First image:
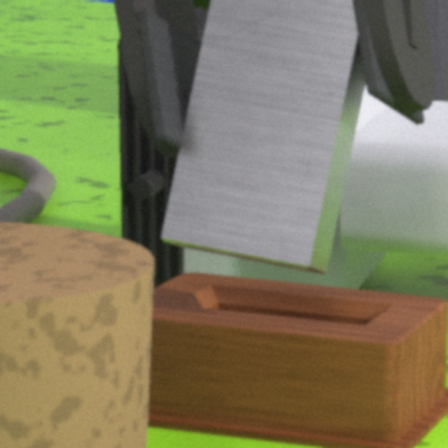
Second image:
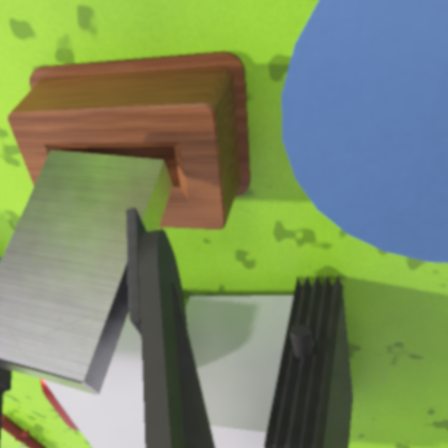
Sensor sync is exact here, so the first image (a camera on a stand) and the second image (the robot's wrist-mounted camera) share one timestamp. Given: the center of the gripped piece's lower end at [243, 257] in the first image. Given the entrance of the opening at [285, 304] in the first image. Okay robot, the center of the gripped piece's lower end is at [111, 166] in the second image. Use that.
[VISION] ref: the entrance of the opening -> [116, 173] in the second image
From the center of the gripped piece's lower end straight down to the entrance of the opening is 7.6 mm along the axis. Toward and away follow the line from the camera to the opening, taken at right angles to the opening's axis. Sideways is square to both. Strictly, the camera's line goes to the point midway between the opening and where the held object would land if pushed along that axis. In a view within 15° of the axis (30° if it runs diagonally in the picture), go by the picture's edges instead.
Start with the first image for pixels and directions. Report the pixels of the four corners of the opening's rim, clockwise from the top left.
[193, 303], [218, 289], [376, 305], [355, 320]

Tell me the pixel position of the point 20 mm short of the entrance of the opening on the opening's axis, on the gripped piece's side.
[286, 161]

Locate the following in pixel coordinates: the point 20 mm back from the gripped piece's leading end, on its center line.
[274, 112]

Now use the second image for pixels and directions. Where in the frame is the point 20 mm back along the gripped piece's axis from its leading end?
[70, 269]

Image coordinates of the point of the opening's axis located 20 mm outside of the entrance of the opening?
[75, 242]

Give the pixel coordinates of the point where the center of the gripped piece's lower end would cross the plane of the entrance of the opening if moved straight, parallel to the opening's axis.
[126, 142]

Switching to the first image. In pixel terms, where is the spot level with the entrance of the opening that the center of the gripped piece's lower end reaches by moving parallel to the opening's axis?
[243, 312]

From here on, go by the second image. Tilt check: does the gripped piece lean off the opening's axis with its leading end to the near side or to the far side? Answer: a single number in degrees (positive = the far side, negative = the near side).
-18

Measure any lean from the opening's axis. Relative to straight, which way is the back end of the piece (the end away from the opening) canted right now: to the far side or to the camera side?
Far side

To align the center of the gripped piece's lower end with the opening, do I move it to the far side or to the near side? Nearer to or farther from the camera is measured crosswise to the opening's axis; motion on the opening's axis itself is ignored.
Far side

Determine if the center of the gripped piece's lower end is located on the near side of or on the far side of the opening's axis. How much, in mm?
7.2 mm to the near side

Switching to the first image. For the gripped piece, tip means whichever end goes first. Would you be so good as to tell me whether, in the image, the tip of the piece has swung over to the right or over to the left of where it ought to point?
It has swung 11° over to the left.

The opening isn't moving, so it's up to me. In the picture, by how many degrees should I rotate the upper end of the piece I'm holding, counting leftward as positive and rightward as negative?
11°
